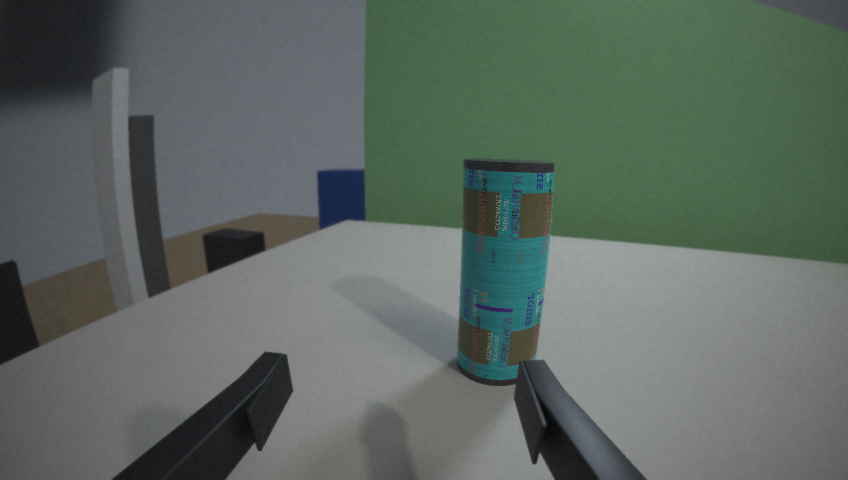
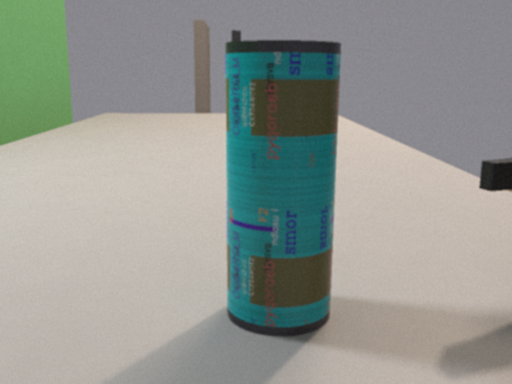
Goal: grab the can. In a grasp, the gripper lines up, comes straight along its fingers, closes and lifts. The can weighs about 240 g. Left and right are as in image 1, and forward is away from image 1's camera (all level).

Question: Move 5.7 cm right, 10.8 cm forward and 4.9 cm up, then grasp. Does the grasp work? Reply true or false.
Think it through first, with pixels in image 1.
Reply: Open fingertips: (443, 190) and (573, 193)
Their height above the table: 11.6 cm
Way in: clear.
The fingers overlap it by 2.1 cm from their tips.
Width at the pads: 5.1 cm
Once gripped, the pads press on it about 15° from head-on.
Weight: about 240 g
Center of mass: (503, 270)
The pads can hold that.
Answer: true

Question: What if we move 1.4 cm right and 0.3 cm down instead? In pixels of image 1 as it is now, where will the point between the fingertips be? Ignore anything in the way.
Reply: (442, 388)

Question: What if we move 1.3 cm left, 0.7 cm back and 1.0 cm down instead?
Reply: (360, 415)
